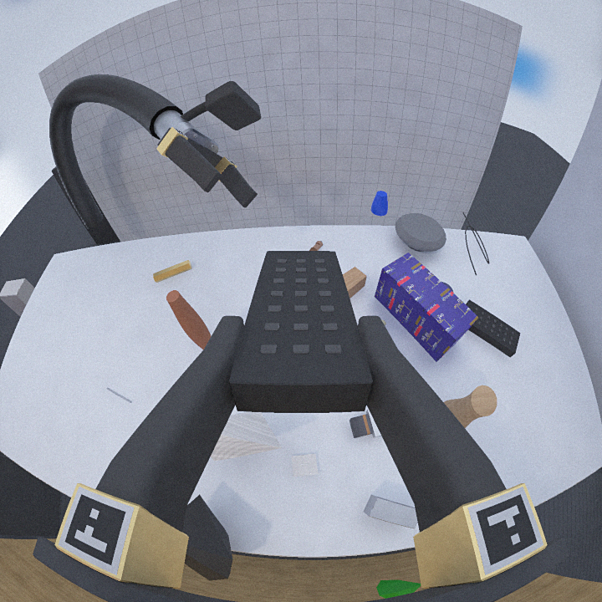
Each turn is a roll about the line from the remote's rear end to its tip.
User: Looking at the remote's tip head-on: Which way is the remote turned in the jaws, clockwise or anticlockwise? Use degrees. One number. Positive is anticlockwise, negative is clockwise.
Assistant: 0
